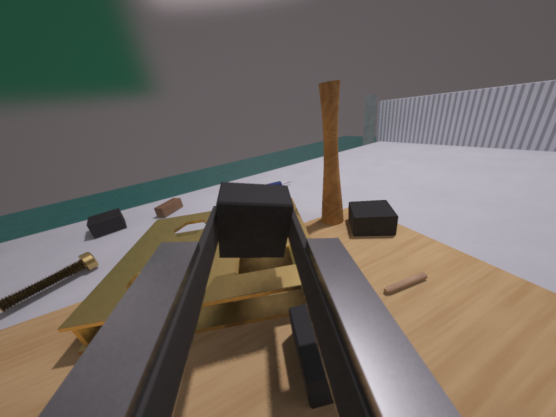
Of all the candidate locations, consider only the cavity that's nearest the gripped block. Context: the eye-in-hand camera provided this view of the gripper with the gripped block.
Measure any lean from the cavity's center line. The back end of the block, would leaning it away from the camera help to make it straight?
Yes

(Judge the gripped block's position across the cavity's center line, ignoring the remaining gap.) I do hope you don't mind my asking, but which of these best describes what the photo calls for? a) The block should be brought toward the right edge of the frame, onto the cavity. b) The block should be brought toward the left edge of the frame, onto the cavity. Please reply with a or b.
a

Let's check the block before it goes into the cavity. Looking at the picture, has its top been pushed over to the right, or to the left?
Right

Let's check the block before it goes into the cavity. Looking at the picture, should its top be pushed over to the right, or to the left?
Left

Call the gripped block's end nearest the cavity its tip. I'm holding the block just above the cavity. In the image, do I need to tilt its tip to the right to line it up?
Yes

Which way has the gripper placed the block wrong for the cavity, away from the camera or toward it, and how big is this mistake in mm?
Toward the camera, 14.3 mm.

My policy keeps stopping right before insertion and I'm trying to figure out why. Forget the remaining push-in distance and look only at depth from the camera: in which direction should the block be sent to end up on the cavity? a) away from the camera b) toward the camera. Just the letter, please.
a
